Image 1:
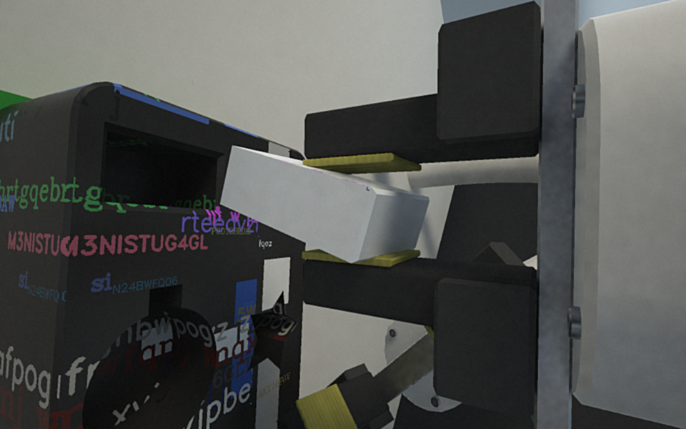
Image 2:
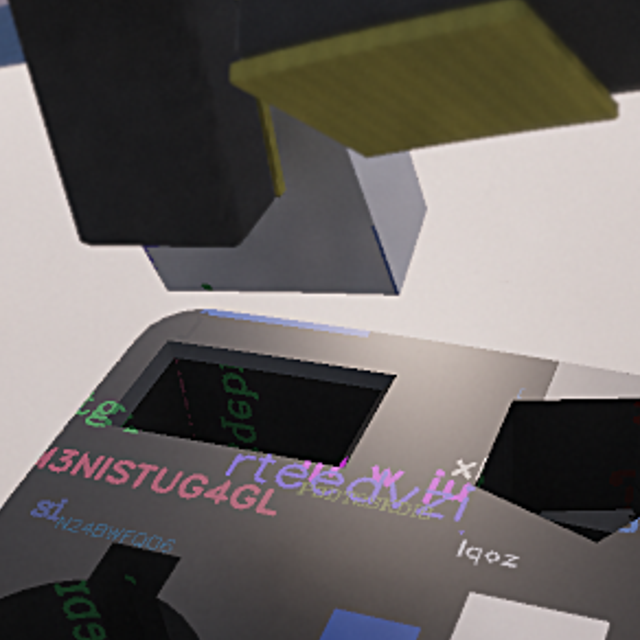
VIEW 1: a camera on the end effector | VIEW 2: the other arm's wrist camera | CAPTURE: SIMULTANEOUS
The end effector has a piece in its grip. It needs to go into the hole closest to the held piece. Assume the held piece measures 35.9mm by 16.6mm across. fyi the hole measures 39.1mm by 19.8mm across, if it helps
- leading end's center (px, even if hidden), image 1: x=270, y=180
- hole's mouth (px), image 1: x=173, y=176
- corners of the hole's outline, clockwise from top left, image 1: x=111, y=130, x=221, y=158, x=218, y=210, x=107, y=201
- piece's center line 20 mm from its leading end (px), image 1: x=318, y=197
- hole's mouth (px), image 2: x=248, y=398
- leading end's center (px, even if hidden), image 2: x=297, y=253
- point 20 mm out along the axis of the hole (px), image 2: x=229, y=297
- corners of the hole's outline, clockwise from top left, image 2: x=172, y=348, x=381, y=380, x=336, y=457, x=117, y=418
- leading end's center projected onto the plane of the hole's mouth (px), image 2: x=319, y=411
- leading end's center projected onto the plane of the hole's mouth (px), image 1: x=205, y=182

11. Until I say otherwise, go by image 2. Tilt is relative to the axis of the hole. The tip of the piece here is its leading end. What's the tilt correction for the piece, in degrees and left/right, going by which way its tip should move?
12° left

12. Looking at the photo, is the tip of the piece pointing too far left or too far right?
It's pointing too far right.

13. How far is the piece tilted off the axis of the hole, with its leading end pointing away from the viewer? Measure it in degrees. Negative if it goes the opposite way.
12

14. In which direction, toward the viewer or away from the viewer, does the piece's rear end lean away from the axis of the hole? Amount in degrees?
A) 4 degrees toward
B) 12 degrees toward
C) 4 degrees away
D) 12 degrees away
B

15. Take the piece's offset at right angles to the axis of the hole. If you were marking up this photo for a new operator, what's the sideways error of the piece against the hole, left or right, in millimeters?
Right, 11.0 mm

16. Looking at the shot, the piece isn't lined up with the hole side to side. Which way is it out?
Right

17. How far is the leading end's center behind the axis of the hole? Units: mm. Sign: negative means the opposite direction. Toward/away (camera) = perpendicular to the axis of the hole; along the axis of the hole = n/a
-6.5

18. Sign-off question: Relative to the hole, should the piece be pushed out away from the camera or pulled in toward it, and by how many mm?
Out away from the camera, 6.5 mm

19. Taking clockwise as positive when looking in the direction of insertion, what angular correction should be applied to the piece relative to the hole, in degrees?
3°

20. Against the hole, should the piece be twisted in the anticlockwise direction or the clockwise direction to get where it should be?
clockwise

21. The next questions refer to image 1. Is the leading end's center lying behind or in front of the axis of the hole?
behind

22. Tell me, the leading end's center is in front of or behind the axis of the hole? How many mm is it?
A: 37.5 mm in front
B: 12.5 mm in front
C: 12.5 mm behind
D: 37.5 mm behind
C
